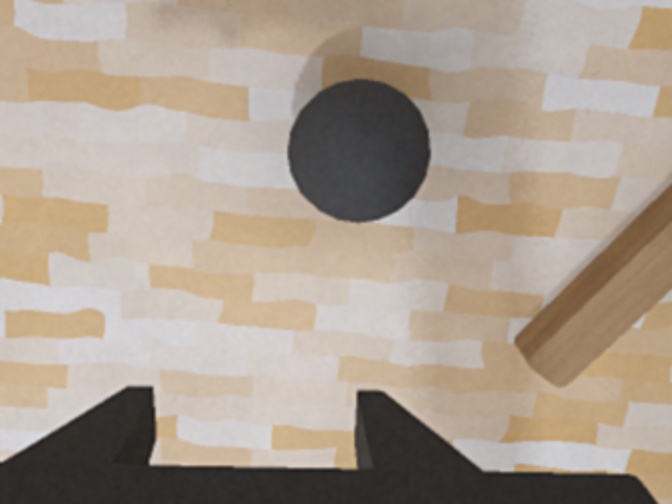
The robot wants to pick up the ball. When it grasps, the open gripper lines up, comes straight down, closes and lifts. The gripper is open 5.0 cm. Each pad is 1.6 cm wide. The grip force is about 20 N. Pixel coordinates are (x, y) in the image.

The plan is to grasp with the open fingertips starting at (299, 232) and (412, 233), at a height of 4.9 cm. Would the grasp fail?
Yes.
